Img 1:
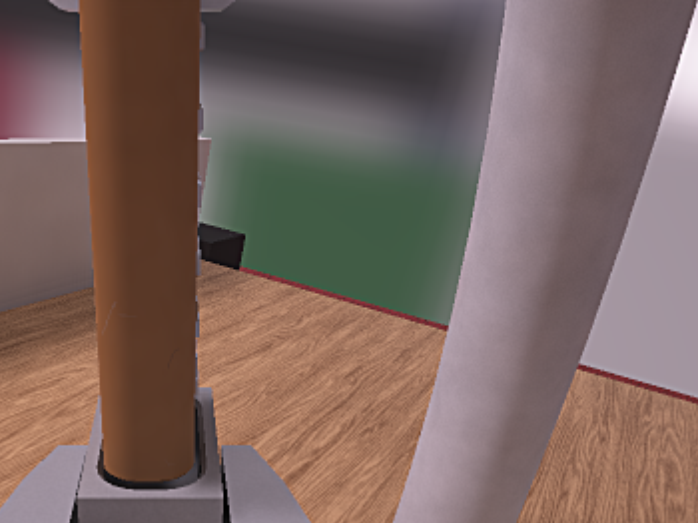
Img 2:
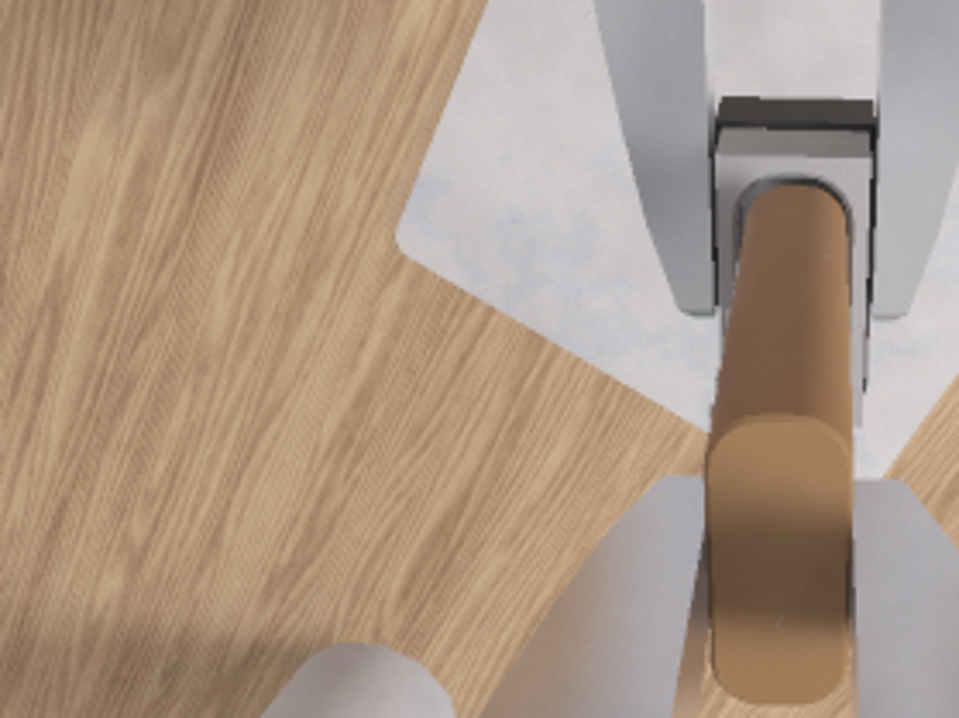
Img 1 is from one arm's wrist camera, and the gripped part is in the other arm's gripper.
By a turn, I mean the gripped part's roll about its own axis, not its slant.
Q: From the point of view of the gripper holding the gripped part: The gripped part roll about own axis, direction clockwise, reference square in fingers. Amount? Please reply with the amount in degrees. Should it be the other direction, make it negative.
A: 0
